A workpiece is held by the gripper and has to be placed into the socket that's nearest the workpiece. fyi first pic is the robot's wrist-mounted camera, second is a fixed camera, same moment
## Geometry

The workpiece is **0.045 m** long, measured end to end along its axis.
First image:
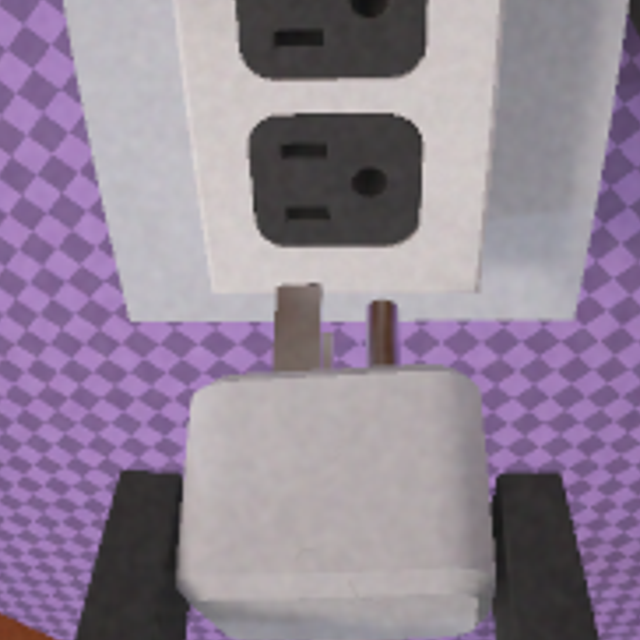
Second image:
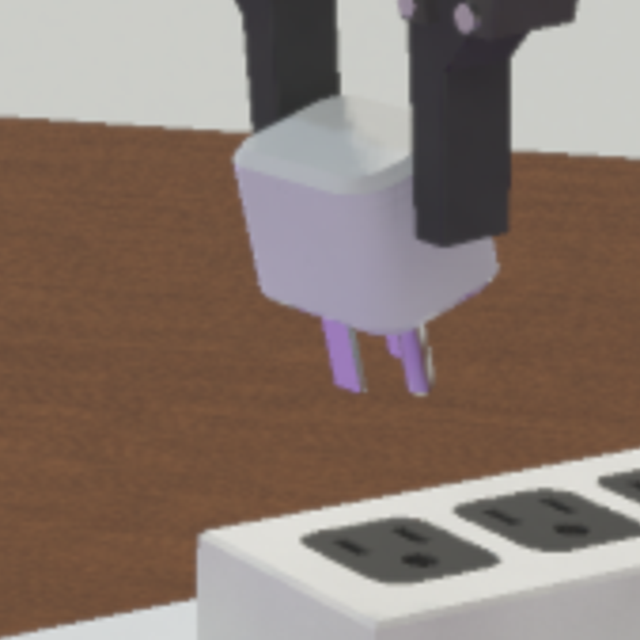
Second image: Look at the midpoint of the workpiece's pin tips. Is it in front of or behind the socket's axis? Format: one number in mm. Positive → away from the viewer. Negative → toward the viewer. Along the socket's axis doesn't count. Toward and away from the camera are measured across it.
-2.8
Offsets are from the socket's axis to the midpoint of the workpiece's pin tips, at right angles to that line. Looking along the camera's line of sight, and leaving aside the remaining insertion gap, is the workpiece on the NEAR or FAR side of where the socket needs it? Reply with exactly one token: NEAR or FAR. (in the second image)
NEAR
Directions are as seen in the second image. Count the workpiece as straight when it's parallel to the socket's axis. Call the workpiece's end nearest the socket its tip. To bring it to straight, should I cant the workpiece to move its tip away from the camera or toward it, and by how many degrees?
Tip toward the camera, 10°
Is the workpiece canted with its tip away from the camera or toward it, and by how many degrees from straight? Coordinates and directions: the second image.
Tip away from the camera, 10°
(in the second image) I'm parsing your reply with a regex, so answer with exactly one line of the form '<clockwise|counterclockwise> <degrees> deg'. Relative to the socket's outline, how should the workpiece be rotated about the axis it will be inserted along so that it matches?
clockwise 5 deg
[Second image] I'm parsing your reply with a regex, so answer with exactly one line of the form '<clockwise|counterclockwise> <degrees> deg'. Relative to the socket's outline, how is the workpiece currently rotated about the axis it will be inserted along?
counterclockwise 5 deg
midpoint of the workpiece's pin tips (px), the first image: (341, 308)
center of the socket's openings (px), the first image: (336, 183)
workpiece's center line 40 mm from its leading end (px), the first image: (341, 580)
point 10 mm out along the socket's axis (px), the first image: (334, 216)
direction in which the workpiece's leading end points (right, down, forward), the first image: [-0.02, -0.84, 0.55]
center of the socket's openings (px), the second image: (399, 549)
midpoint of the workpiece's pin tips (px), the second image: (399, 380)
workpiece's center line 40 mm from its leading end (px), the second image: (354, 163)
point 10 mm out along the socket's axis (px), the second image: (401, 492)
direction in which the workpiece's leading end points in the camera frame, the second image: [0.21, 0.95, 0.25]
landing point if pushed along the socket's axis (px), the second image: (394, 554)
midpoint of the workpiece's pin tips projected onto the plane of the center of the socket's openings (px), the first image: (346, 195)
